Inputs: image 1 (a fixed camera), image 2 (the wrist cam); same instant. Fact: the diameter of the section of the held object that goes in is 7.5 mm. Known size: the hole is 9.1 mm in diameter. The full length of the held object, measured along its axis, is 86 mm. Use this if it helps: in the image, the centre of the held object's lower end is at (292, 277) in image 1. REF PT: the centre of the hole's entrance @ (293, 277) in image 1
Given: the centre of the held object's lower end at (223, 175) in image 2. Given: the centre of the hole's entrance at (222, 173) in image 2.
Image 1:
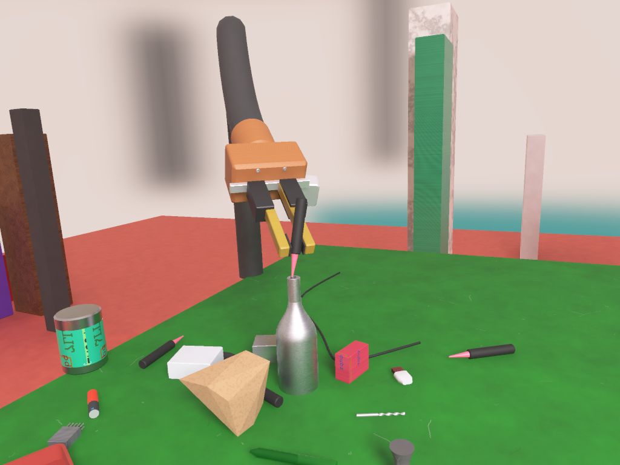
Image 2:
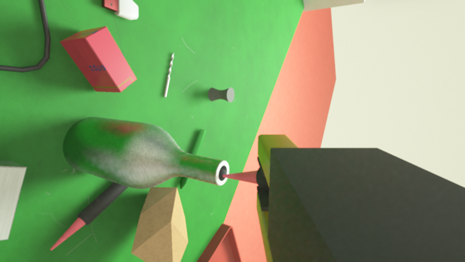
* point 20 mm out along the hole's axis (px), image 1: (292, 259)
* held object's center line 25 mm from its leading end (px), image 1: (294, 254)
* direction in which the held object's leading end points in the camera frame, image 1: [-0.12, 0.99, 0.01]
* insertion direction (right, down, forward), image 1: [0.04, 0.98, 0.20]
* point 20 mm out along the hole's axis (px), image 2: (254, 180)
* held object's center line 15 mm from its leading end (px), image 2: (244, 176)
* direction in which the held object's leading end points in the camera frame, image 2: [-0.77, 0.09, 0.63]
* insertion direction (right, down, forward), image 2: [-0.86, -0.10, 0.50]
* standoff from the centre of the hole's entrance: 0.3 mm
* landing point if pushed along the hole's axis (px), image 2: (223, 175)
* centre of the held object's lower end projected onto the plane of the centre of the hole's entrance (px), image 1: (292, 277)
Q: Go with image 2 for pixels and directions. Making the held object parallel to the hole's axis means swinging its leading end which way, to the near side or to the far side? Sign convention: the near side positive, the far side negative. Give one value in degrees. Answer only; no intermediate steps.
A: 12
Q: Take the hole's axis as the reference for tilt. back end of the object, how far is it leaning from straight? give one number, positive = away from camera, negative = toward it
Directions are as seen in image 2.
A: -12°
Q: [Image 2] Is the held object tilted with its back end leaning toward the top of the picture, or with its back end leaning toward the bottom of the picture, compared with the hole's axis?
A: up
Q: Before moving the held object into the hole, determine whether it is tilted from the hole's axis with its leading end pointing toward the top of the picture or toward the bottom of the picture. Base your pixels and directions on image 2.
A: down
